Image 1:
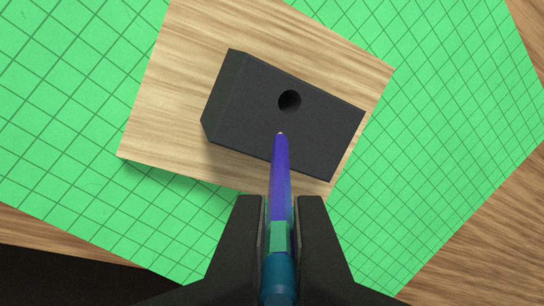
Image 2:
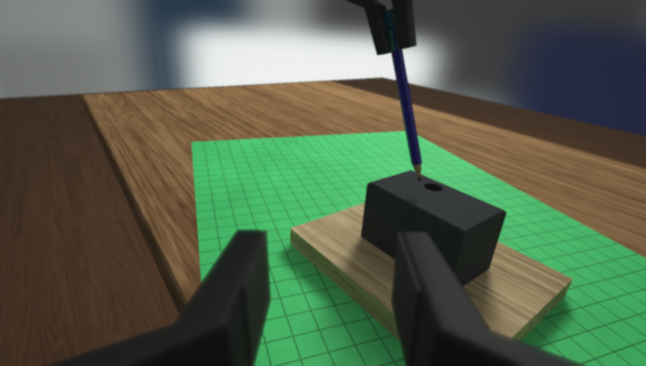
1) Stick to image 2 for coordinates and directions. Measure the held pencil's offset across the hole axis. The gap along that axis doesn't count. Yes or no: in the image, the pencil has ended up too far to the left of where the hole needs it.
Yes
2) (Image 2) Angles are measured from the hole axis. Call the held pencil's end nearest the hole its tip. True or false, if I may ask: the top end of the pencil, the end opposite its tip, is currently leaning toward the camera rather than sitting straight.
False
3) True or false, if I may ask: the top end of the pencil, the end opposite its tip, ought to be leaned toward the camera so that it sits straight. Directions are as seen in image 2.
True
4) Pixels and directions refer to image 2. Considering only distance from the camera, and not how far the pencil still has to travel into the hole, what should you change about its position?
Move it farther from the camera
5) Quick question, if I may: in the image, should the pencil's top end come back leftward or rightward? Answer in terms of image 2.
It should come back 19° rightward.
